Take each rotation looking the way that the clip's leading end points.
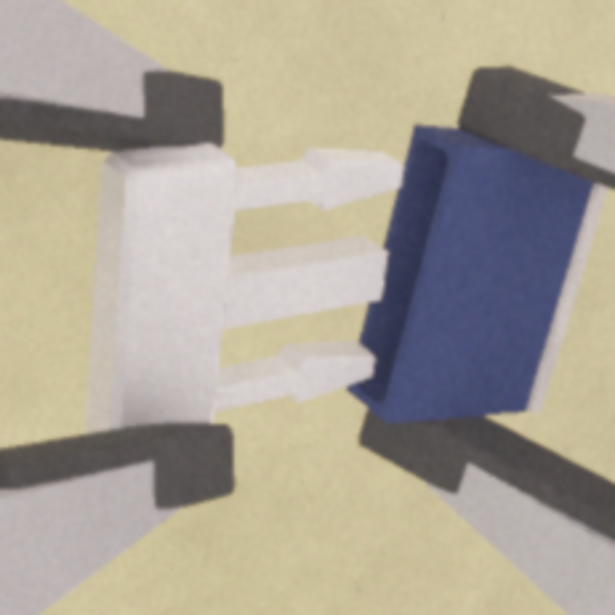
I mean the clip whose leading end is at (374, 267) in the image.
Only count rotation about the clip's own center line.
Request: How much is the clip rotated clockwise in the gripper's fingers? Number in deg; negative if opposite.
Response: 25.4
